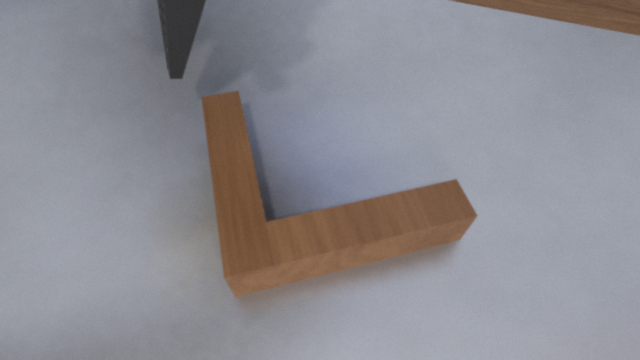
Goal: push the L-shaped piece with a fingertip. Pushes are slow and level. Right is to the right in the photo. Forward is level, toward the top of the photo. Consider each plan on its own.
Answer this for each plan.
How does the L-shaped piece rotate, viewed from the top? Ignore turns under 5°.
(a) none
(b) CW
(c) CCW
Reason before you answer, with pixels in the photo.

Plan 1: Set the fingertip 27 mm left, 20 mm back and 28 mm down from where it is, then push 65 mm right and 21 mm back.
Center of mass: (295, 204)
Path: (132, 137) to (245, 168)
Looking along the push, its line passes 15 mm left of the center of mass.
Pushing on the left turns it clockwise.
Answer: b

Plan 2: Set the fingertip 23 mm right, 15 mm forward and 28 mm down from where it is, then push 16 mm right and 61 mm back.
Center of mass: (295, 204)
Path: (232, 93) to (248, 175)
Looking along the push, its line passes 19 mm right of the center of mass.
Pushing on the right turns it counterclockwise.
Answer: c

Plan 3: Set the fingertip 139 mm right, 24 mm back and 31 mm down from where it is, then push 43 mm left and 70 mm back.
Center of mass: (295, 204)
Path: (432, 147) to (363, 267)
Looking along the push, its line passes 42 mm left of the center of mass.
Pushing on the left turns it clockwise.
Answer: b
